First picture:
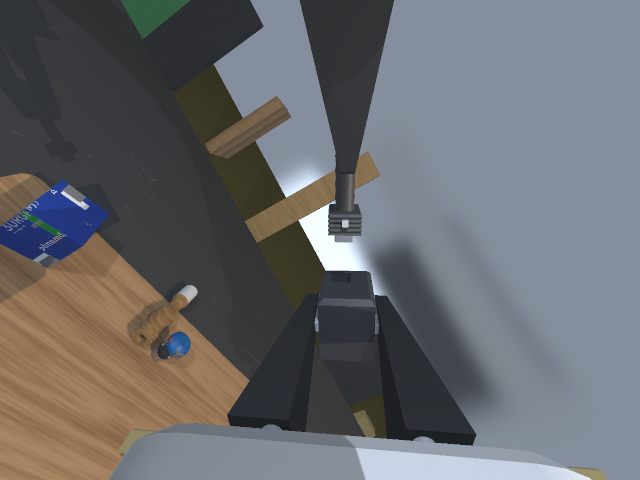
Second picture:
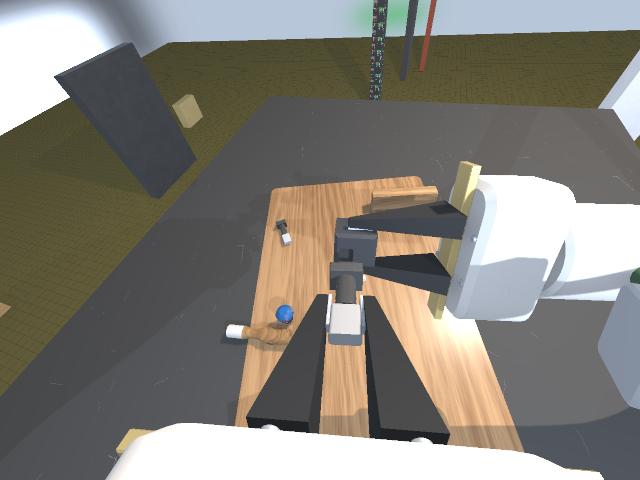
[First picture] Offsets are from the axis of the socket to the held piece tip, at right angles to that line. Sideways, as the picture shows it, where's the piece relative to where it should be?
Too far right
